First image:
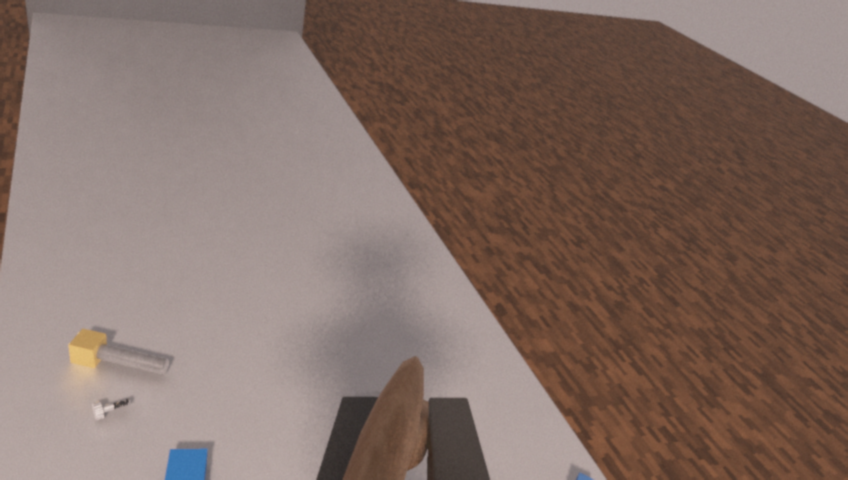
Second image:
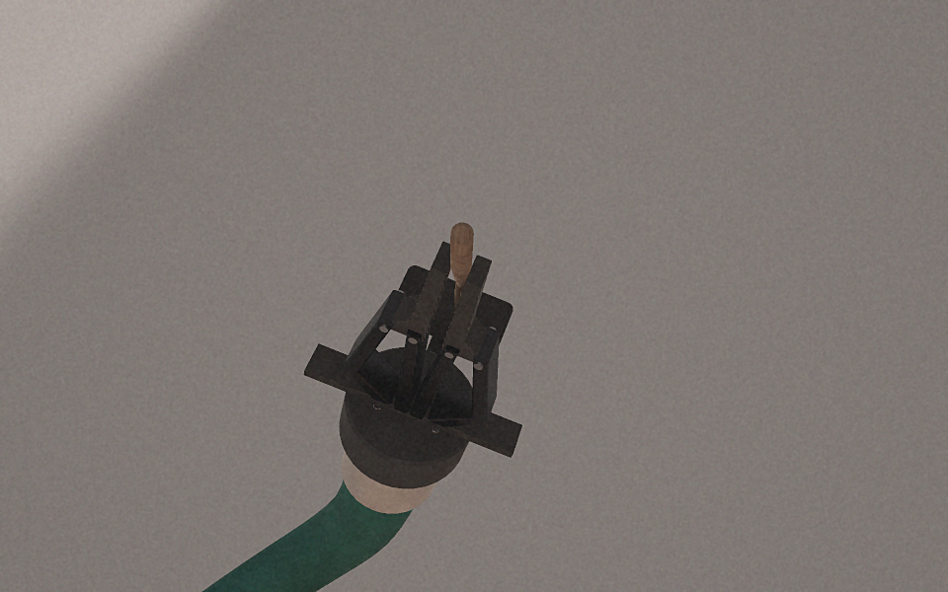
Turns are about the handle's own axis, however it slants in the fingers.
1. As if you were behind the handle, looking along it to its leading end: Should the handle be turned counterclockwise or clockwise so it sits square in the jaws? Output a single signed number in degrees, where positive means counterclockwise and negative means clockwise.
+18

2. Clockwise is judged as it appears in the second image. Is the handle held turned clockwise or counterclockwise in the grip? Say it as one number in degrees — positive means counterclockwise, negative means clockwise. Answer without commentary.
+18
